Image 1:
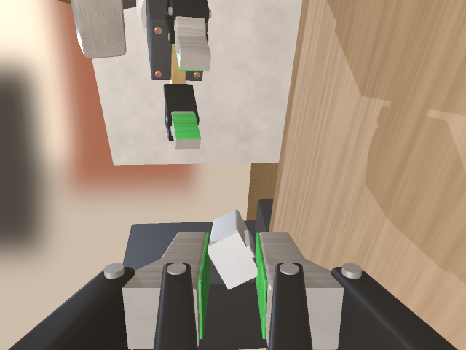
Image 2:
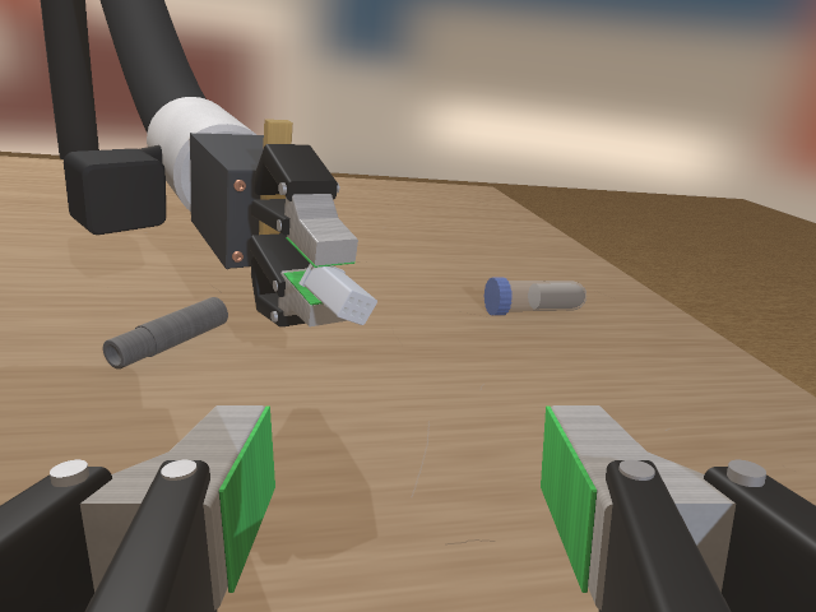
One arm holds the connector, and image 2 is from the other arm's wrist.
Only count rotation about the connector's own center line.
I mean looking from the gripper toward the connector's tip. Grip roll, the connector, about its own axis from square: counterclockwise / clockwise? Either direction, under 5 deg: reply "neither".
Counterclockwise
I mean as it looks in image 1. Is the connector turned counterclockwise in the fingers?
Yes
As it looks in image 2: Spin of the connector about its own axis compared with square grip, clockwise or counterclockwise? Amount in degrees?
Clockwise, 27 deg
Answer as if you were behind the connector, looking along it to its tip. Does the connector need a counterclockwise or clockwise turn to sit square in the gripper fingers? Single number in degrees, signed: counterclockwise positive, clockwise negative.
-27
